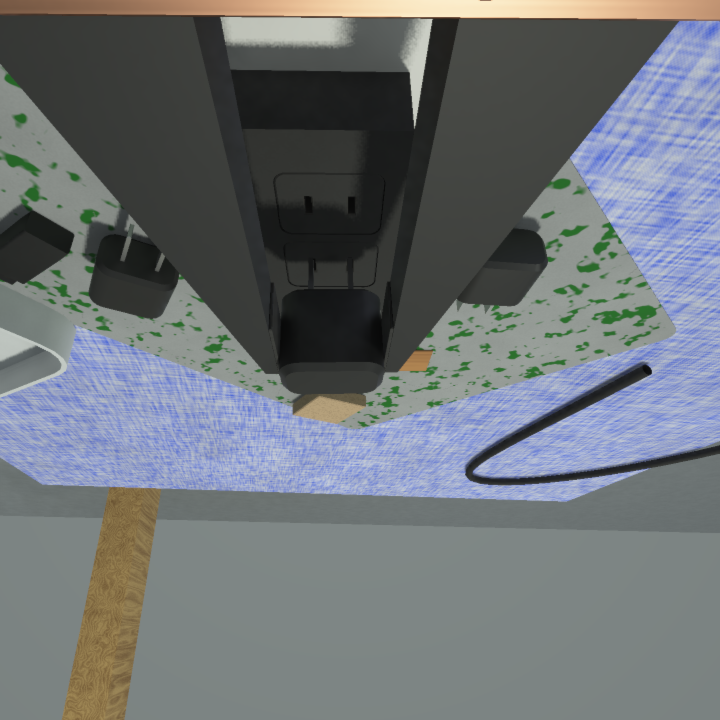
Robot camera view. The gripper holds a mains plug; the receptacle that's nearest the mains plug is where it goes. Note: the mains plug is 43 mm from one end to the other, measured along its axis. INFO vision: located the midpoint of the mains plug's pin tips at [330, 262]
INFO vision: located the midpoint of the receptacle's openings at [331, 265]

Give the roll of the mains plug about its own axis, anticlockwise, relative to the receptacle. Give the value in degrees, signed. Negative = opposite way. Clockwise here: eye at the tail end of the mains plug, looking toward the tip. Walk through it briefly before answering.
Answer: Across its tip, its midline runs from [308, 262] to [352, 262]
Matched to the receptacle, that would run from [308, 262] to [352, 262]
So it's rolled about 0°
=> 0
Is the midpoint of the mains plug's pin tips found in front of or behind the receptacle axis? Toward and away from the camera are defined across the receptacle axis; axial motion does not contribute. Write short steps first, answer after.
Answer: Tip at [330, 262], receptacle at [331, 265]
Gap along the axis ≈ 3.2 mm
Pushed straight in, it lands at [330, 254]
Its miss has a component of 11.0 px toward the viewer
Scale that way ≈ 1.86 px/mm
Offset = 11.0 / 1.86 = 5.9 mm
=> in front
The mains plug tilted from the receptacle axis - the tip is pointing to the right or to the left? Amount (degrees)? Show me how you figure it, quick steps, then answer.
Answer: Tip at [330, 262]
30 mm back along its center line: [331, 342]
If it were straight, that would be at [329, 342]
The difference has a component of 2.5 px to the right
At about 3.29 px/mm, that's 2.5 / 3.29 = 0.8 mm
Its tail end leans asin(0.8 / 30) = 2° that way, so its tip points to the left
=> 2° left
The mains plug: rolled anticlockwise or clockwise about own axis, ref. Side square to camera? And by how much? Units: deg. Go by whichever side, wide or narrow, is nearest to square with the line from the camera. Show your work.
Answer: Across its tip, its midline runs from [308, 262] to [352, 262]
Square to the camera, that would run from [308, 262] to [352, 262]
So it's rolled about 0°
=> 0°
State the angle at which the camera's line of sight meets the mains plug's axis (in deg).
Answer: 53
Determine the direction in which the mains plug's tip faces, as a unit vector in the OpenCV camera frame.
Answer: [-0.03, -0.90, 0.43]
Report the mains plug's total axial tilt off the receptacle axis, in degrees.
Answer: 2
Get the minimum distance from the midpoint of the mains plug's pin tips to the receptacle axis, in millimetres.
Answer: 5.9
